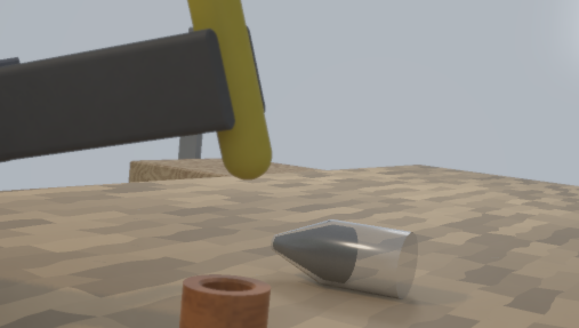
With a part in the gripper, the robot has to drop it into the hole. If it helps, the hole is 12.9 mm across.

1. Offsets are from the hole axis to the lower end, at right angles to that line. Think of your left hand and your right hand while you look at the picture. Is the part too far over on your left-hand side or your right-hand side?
It's too far over on the right-hand side.

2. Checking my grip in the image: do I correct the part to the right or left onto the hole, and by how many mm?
Left, 3.8 mm

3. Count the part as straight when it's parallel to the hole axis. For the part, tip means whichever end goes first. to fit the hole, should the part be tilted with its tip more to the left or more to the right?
left

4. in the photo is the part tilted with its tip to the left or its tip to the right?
right

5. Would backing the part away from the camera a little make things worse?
No

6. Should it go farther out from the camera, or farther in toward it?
Farther out from the camera, 1.9 mm.

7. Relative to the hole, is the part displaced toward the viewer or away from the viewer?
Toward the viewer

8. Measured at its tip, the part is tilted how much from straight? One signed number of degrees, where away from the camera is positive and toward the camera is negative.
+4.3°

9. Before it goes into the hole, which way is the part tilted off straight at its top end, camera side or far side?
Camera side
